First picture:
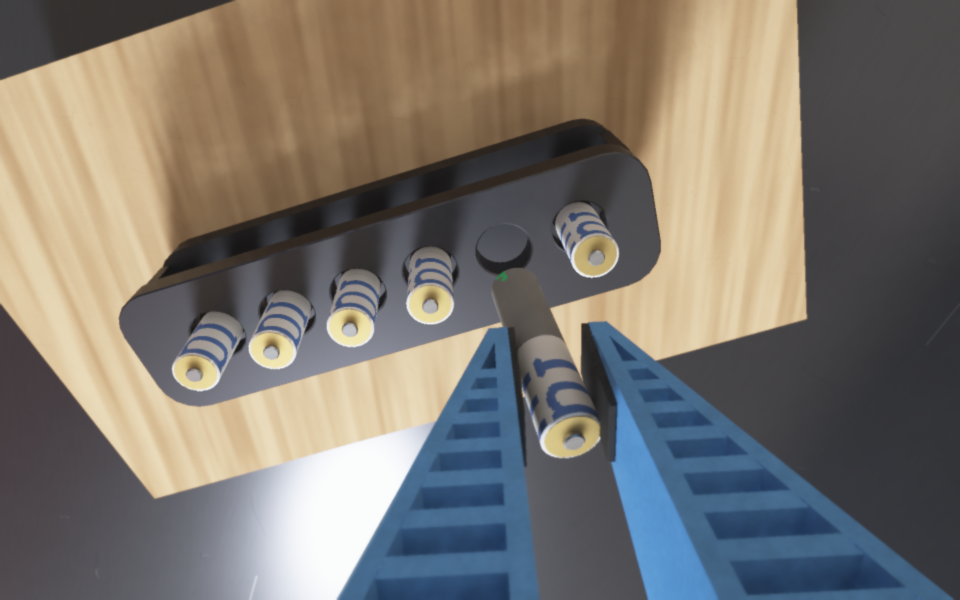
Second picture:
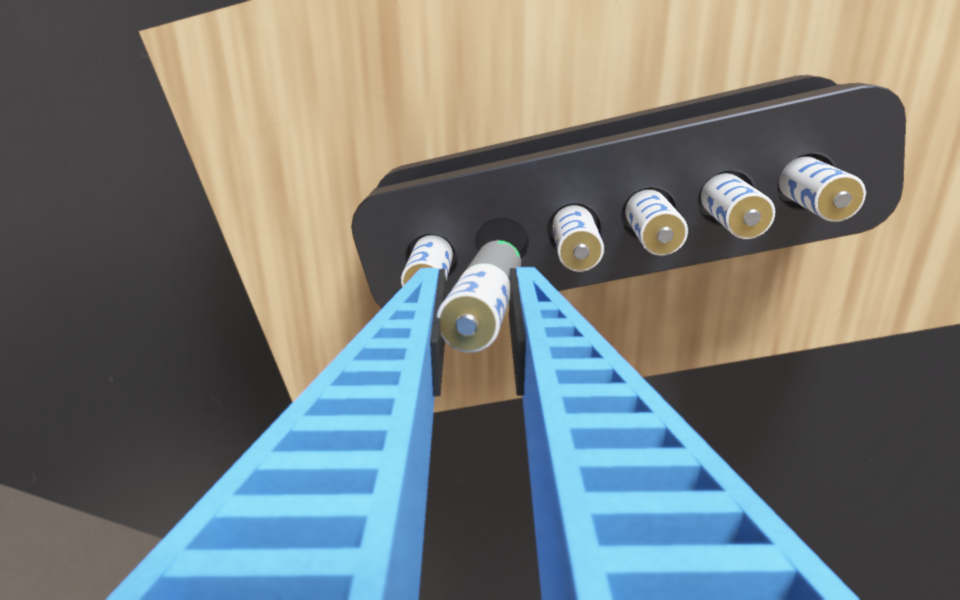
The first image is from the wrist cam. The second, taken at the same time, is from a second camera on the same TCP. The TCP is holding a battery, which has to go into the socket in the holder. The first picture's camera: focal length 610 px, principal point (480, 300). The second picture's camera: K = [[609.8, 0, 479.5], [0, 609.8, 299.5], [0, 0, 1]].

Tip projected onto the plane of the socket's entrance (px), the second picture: (500, 239)
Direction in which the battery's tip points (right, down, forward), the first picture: [-0.17, -0.57, 0.80]
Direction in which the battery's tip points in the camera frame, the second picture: [0.15, -0.29, 0.95]
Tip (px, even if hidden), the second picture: (498, 262)
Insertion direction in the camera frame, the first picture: [-0.07, -0.48, 0.88]
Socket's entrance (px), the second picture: (501, 244)
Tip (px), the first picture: (514, 287)
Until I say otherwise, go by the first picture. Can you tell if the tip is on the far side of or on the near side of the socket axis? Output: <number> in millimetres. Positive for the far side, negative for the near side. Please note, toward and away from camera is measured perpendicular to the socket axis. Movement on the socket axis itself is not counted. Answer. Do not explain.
+1
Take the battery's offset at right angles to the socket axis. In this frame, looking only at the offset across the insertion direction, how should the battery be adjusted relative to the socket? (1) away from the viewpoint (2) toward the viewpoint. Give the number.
2
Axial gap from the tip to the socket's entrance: 17 mm
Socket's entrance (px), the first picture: (504, 250)
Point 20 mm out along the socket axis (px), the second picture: (500, 272)
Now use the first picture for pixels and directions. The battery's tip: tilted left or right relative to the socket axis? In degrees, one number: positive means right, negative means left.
-4
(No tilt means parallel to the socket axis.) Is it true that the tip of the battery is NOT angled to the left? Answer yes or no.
no
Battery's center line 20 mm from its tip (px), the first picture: (536, 344)
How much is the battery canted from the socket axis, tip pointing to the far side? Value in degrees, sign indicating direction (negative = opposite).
-8
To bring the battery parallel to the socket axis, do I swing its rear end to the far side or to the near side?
Near side
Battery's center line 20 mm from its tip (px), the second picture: (487, 285)
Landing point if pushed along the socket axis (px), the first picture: (506, 255)
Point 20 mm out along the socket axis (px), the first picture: (513, 288)
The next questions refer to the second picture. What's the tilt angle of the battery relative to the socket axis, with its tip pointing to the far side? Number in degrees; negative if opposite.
+7
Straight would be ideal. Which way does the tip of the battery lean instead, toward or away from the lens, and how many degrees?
Away from the lens, 7°
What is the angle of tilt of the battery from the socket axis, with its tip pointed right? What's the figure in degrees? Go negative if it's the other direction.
+6
